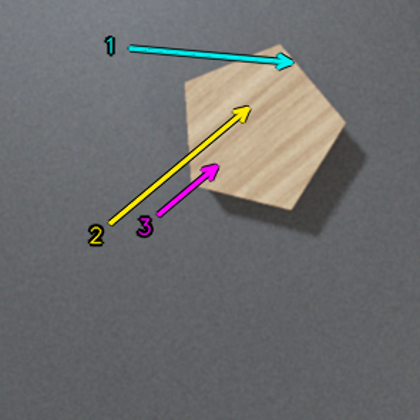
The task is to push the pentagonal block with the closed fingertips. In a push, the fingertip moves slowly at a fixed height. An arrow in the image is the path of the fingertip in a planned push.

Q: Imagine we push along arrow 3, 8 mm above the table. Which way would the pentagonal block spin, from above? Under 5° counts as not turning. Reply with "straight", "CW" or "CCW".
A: straight
